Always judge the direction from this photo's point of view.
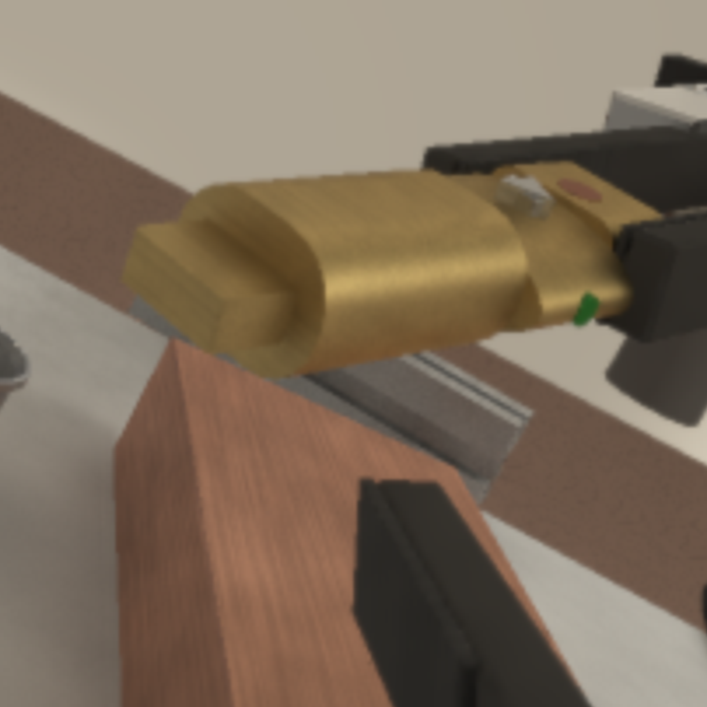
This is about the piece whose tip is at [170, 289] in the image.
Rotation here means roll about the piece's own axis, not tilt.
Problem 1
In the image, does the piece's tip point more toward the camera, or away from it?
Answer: Toward
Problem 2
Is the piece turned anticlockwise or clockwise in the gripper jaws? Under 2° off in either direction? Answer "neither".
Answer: Clockwise
